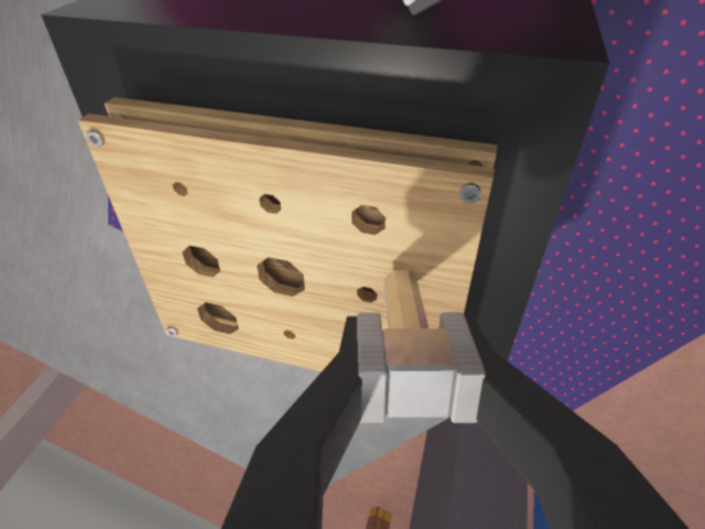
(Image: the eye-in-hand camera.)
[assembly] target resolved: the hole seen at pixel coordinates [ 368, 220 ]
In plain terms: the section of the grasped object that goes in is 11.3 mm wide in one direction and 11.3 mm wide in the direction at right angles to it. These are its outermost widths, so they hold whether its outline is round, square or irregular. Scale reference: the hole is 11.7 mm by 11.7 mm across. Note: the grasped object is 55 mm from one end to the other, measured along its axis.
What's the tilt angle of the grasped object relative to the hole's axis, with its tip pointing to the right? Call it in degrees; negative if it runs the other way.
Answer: -12
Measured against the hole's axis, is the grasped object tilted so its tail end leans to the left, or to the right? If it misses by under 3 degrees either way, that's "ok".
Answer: Right
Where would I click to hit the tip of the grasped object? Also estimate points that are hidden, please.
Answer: [399, 282]
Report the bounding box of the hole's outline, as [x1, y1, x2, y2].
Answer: [351, 204, 385, 234]
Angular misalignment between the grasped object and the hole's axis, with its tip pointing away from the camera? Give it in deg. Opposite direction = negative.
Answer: 18
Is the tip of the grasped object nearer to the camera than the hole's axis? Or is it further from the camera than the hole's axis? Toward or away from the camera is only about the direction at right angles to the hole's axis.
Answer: Further
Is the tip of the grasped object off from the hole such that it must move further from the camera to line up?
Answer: No
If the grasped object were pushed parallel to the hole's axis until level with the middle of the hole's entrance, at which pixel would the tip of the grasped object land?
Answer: [402, 275]
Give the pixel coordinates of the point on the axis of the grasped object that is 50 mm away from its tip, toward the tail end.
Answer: [417, 379]
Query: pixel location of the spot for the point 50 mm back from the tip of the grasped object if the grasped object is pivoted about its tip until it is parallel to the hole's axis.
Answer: [362, 404]
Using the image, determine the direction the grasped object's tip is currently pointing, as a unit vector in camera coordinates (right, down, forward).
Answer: [0.00, -0.47, 0.88]
